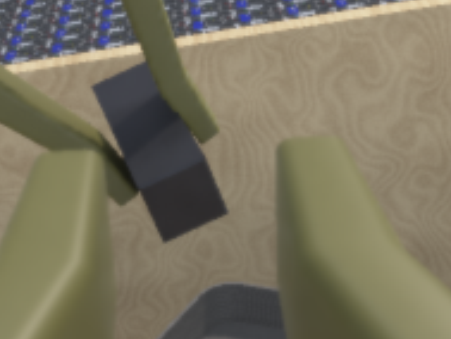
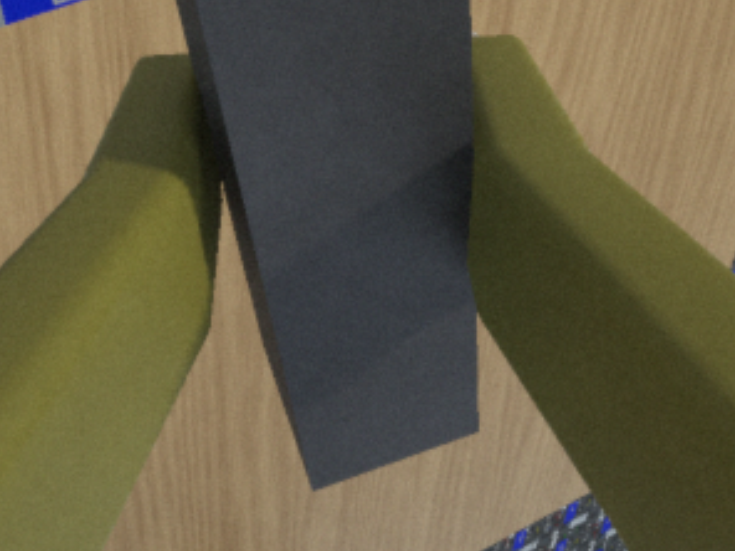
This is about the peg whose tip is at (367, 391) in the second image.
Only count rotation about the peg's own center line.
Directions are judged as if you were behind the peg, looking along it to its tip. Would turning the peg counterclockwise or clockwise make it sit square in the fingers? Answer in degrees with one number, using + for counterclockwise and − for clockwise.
-16
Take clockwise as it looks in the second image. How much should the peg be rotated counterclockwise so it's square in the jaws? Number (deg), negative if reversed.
-16
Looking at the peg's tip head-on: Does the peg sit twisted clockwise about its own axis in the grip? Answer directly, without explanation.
yes
